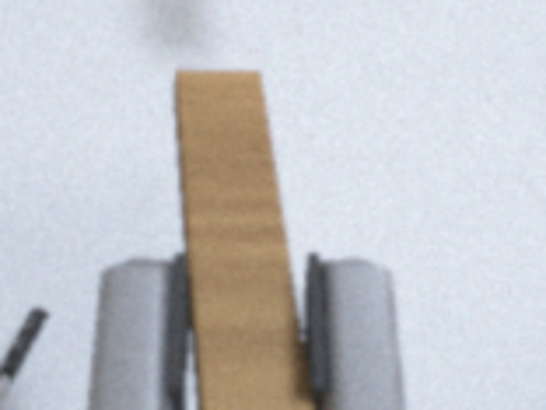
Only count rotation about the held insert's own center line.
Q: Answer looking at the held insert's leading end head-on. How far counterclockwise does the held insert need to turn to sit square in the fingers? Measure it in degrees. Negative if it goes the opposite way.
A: -7
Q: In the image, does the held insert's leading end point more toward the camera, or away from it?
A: away
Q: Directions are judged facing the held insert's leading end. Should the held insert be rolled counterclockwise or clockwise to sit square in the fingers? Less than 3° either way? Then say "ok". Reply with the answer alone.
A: clockwise
